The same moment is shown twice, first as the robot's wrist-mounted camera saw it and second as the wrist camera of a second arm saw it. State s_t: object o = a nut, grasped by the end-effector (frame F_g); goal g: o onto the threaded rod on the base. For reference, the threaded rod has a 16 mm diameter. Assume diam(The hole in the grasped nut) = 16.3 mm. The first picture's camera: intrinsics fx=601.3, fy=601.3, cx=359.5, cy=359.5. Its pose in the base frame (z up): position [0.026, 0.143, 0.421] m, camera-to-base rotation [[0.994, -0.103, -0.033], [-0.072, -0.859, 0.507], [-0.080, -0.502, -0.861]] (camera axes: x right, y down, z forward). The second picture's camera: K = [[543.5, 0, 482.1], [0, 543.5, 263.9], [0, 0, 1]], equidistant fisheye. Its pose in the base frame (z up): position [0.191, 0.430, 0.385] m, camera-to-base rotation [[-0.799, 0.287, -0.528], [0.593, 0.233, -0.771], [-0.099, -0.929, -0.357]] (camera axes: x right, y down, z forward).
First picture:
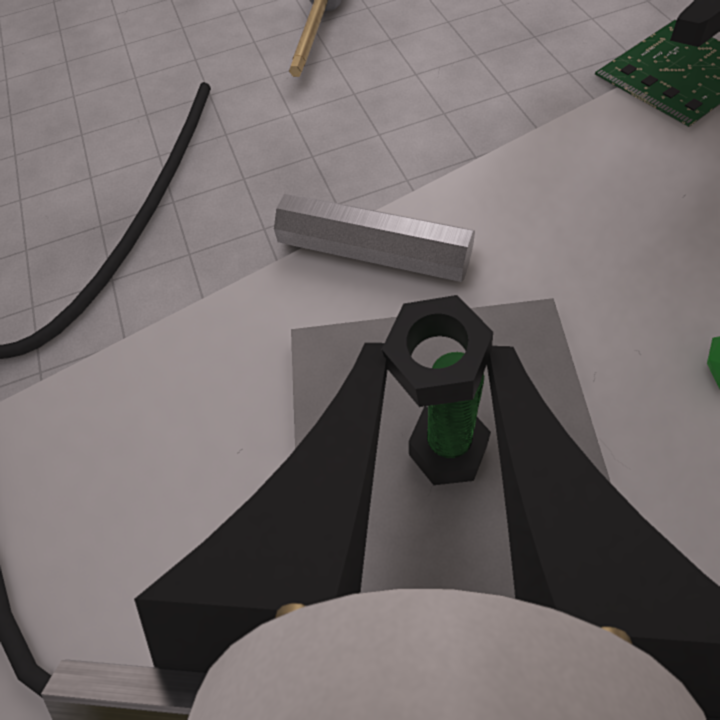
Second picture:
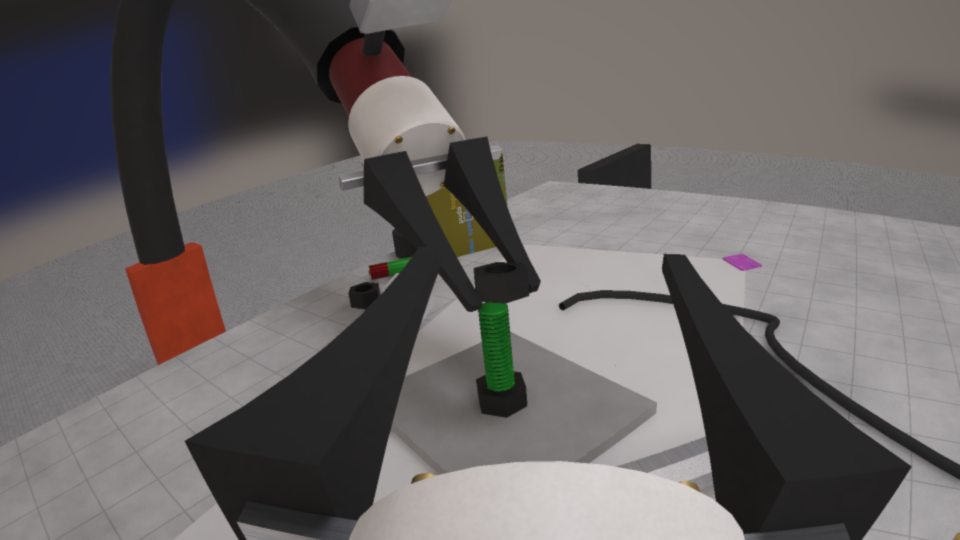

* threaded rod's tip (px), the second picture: (492, 306)
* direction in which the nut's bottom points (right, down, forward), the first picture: [0.16, 0.42, 0.89]
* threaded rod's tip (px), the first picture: (457, 373)
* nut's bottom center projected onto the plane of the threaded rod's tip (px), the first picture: (438, 371)
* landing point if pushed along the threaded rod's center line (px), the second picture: (502, 304)

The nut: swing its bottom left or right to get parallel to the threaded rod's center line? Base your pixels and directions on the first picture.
left

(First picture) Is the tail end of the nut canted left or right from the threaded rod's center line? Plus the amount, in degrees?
left, 4°
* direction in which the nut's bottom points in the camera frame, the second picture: [0.08, 0.97, 0.25]
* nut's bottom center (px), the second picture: (501, 294)
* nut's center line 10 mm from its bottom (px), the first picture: (437, 346)
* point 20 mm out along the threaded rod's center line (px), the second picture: (489, 270)
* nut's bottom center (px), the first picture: (439, 362)

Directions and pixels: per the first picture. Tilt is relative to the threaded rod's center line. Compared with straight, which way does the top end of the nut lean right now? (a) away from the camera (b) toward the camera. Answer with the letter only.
b
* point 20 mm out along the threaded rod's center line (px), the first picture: (461, 336)
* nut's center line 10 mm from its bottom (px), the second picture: (500, 275)

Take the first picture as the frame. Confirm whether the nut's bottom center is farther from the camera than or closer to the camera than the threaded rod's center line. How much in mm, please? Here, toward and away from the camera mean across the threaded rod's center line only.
farther, 0.2 mm
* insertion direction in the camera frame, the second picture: [0.10, 0.93, 0.36]
